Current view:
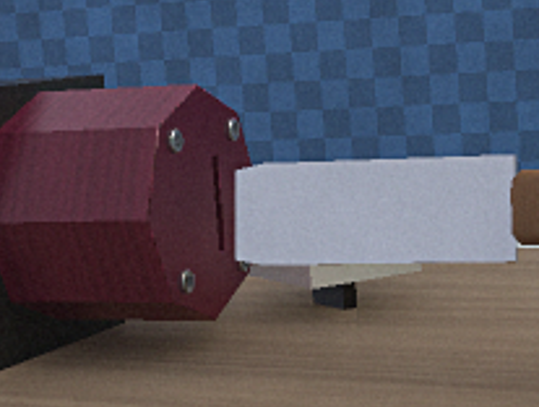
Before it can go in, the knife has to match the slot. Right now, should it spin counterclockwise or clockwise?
counterclockwise
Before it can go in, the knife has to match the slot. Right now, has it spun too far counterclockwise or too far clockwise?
clockwise
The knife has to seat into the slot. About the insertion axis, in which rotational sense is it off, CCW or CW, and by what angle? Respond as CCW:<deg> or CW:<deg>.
CW:12.0
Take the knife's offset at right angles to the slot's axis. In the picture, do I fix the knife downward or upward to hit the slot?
Fix it upward in the picture.
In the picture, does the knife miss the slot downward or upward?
It misses downward in the picture.
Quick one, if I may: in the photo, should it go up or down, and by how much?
Up, 3.0 mm
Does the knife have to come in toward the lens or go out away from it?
out
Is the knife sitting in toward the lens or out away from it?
in
